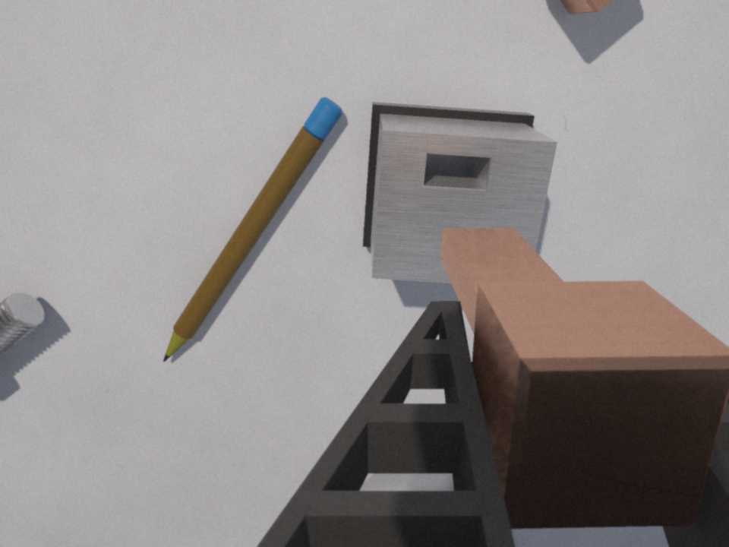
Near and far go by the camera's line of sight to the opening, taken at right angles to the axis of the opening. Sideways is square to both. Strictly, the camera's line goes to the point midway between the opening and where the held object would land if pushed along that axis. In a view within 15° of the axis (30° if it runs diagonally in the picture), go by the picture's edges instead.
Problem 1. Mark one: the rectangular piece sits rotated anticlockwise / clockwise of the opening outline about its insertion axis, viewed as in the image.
anticlockwise
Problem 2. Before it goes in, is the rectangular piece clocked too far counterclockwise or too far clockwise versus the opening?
counterclockwise
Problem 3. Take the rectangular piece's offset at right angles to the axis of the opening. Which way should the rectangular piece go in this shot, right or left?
It should go right.
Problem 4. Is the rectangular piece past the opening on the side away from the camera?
Yes
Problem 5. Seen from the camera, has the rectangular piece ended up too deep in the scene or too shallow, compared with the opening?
Too deep
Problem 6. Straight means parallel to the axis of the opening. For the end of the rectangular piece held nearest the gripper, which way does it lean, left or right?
right
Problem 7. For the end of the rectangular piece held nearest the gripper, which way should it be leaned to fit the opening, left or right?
left
